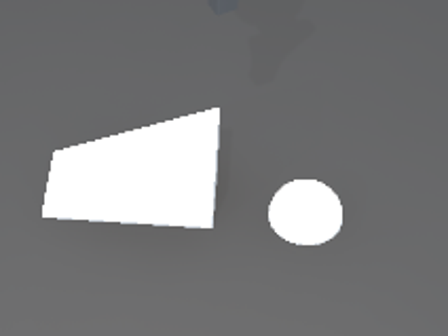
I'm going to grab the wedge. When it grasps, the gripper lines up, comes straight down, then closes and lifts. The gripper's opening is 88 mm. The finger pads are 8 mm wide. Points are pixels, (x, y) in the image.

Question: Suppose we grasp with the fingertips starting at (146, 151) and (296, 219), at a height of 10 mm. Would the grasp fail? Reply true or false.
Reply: true
